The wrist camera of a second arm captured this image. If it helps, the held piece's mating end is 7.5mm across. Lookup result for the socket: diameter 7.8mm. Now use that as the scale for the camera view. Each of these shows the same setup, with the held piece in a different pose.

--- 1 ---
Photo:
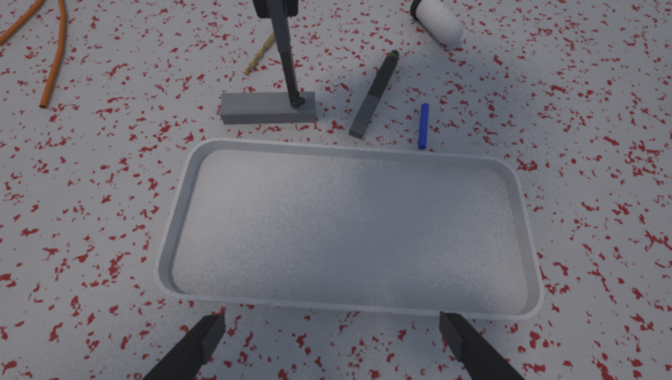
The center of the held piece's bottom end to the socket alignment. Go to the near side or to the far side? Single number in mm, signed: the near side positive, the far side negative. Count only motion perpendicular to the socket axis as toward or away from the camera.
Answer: -4.6
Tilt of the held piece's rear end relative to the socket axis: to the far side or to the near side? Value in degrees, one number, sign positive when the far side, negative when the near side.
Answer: -7
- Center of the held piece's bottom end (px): (295, 103)

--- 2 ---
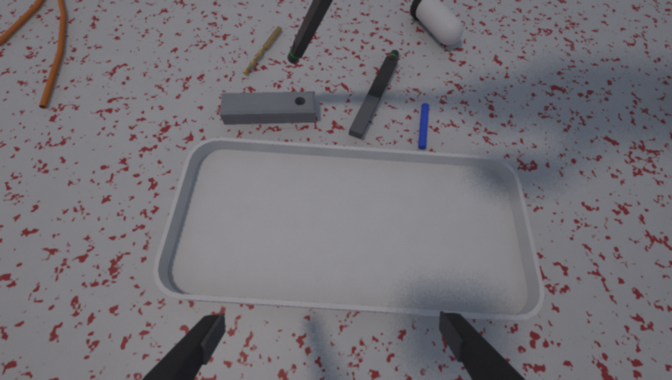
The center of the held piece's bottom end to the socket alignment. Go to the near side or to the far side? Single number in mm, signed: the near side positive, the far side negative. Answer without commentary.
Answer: 7.6
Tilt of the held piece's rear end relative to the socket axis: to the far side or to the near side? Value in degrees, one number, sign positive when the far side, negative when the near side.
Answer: -11
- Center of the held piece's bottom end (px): (292, 59)

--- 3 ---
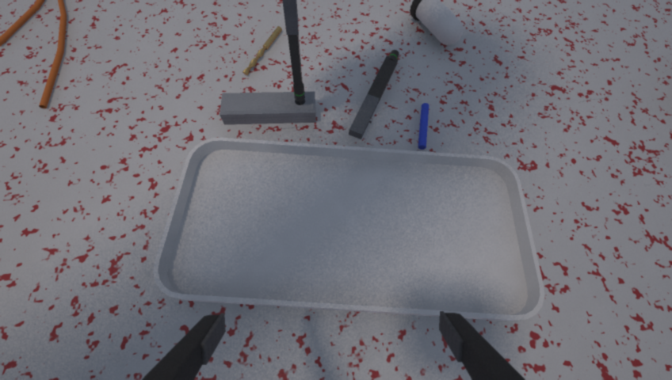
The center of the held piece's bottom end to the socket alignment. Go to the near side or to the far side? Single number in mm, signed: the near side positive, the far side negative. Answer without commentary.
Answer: 0.0
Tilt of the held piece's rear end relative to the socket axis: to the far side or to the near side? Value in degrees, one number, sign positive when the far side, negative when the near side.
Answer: 0
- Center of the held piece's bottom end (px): (299, 97)

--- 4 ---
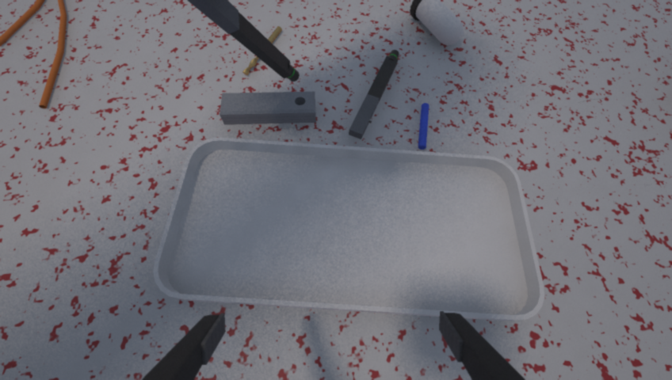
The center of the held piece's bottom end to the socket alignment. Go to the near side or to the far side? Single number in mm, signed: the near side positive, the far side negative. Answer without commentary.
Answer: -3.7
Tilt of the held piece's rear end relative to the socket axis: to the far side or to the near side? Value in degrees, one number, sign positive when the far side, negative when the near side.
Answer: -13
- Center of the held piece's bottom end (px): (294, 76)

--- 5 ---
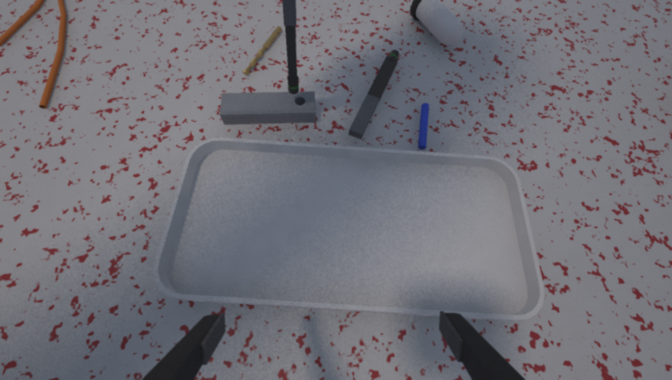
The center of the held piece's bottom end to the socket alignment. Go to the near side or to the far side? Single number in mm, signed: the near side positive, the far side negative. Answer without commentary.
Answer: 1.5
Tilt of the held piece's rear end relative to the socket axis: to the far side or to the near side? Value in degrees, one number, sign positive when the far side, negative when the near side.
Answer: -2
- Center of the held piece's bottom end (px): (293, 90)

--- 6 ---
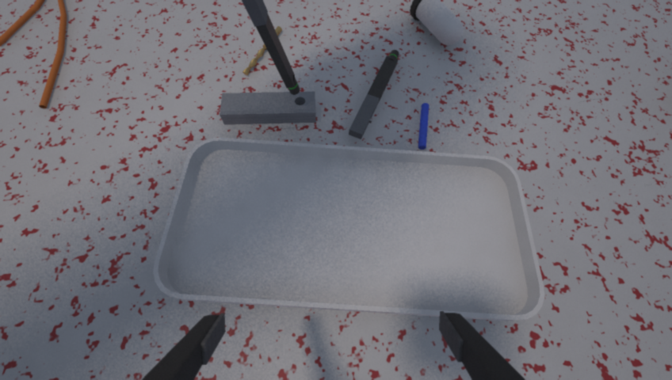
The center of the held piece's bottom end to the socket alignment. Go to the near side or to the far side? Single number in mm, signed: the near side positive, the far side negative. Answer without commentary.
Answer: -1.0
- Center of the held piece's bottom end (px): (295, 90)
